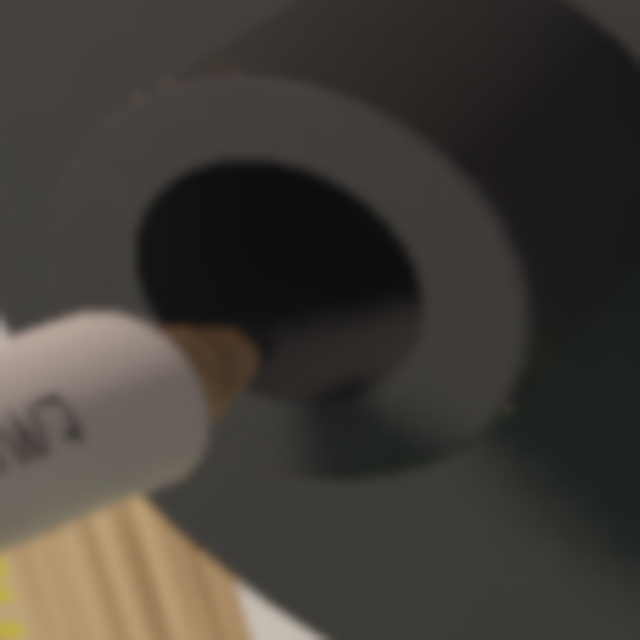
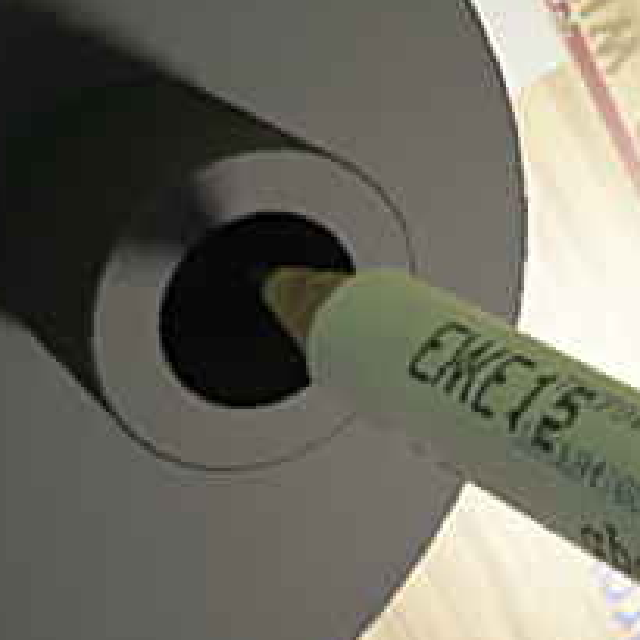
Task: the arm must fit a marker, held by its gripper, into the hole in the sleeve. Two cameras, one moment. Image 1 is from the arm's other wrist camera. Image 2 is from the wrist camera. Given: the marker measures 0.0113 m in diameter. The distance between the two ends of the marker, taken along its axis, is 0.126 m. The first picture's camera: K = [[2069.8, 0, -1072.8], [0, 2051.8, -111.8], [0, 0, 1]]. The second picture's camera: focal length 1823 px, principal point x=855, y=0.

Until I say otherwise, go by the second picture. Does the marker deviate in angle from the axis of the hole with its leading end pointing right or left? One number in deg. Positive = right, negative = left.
-9
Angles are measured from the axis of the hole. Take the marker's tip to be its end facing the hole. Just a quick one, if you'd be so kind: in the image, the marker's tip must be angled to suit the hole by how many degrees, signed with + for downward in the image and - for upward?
+4°
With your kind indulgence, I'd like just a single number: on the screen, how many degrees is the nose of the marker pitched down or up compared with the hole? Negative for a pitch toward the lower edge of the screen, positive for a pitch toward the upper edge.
+4°
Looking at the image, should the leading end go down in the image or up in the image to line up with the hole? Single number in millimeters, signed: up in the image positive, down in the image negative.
-4
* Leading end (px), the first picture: x=268, y=343
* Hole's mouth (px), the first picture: x=272, y=280
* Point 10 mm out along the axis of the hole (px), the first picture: x=213, y=328
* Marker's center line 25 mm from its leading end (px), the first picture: x=51, y=425
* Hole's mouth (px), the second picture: x=262, y=310
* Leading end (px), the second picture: x=255, y=272
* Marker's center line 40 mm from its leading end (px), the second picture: x=543, y=431
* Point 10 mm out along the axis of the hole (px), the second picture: x=306, y=342
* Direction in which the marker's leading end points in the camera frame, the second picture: [-0.73, -0.19, 0.65]
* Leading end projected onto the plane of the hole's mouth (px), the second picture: x=249, y=268
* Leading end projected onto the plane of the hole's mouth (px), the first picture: x=276, y=336
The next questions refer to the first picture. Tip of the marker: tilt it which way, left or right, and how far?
9° to the left
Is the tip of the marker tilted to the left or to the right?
The tip is tilted to the right.
